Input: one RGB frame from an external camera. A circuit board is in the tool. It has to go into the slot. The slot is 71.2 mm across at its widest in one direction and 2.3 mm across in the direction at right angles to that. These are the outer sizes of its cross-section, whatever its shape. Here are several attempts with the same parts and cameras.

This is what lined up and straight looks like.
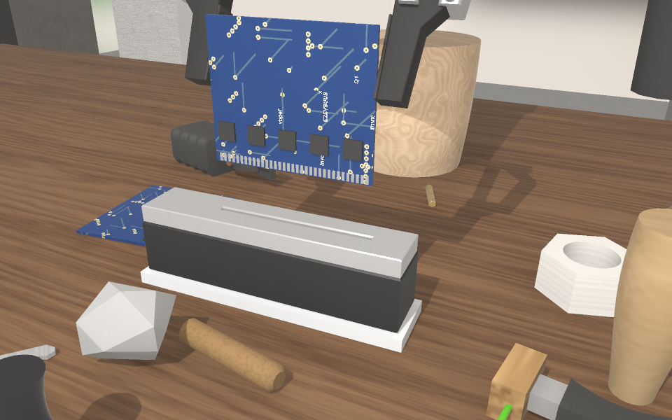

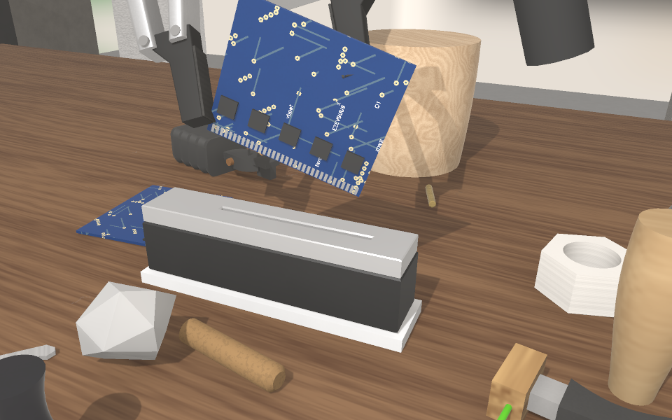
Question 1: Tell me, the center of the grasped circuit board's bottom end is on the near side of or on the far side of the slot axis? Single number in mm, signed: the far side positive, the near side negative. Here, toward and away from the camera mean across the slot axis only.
8.9
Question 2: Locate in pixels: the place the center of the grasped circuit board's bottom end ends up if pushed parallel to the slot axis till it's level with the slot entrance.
(284, 213)

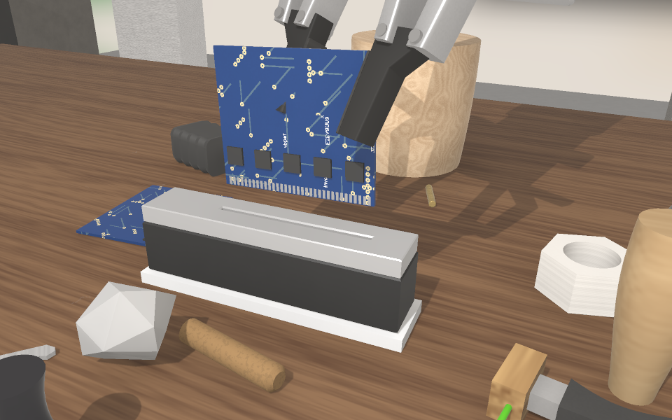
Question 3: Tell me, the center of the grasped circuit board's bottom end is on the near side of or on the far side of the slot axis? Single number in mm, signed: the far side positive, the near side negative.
2.0
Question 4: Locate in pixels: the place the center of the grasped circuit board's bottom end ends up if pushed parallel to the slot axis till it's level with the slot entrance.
(297, 219)

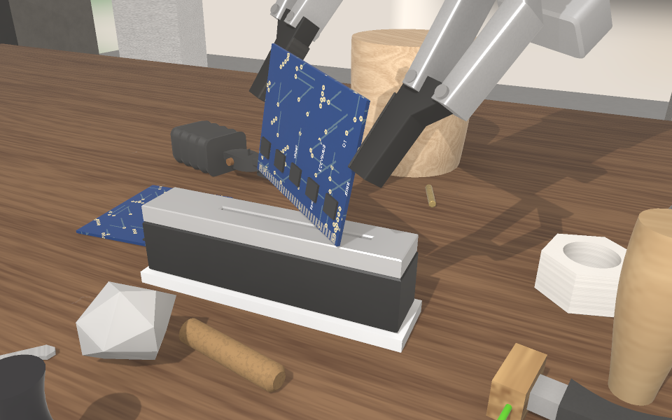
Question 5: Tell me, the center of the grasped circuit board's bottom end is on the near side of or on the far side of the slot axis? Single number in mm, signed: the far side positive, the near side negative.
6.6
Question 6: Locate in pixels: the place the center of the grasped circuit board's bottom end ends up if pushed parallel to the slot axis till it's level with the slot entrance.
(294, 215)
